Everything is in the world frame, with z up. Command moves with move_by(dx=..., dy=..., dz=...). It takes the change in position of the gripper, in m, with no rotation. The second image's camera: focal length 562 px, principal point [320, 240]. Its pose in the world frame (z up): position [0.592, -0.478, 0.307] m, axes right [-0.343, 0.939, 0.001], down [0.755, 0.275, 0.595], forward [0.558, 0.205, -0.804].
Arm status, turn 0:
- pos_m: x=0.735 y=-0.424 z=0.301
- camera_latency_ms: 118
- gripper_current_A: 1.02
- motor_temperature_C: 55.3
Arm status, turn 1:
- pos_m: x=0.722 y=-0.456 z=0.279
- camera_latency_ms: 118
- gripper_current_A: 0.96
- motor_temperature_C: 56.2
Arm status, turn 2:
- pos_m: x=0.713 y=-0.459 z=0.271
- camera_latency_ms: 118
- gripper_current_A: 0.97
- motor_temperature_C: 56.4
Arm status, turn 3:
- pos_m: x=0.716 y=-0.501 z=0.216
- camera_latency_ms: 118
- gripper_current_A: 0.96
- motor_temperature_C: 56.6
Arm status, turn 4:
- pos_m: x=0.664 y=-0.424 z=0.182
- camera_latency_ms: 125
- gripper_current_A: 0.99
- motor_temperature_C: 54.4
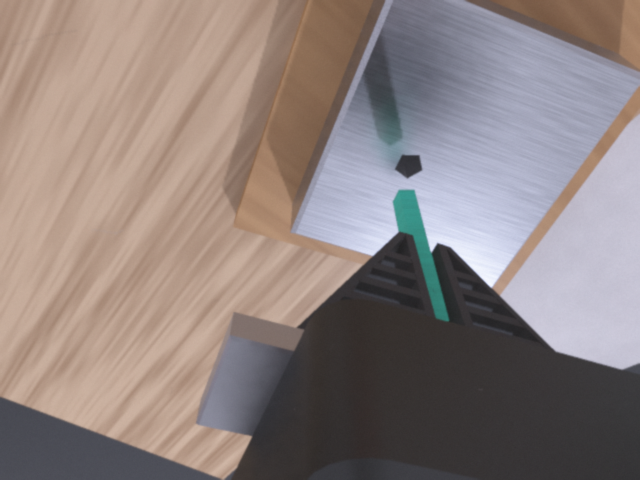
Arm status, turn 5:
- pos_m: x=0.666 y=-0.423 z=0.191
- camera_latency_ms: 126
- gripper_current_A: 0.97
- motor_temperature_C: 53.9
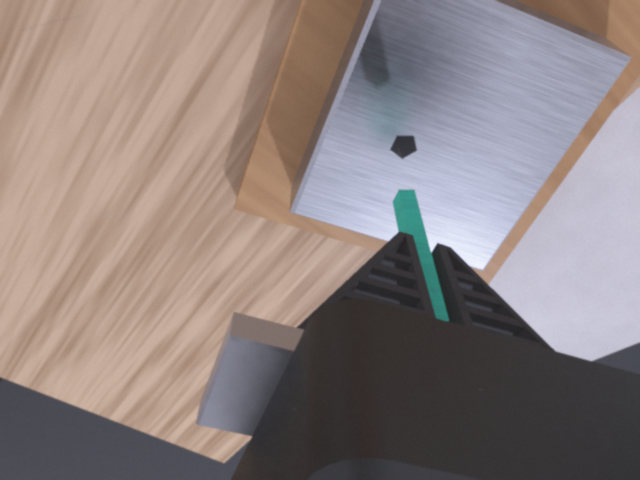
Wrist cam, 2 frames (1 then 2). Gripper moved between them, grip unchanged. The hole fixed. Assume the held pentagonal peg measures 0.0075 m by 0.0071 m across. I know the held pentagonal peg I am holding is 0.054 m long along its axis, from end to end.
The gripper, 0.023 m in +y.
move_by(dx=0.000, dy=0.023, dz=0.000)

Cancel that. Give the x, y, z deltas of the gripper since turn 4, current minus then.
x=0.002 y=0.001 z=0.009

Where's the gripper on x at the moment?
0.666 m
